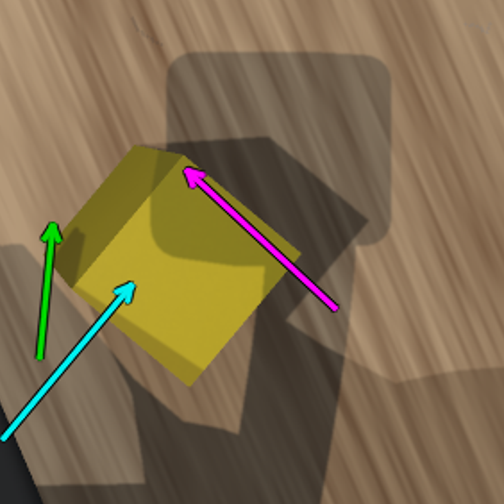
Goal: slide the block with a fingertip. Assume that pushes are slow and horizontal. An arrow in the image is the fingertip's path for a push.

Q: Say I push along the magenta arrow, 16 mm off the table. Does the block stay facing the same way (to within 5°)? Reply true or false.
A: false
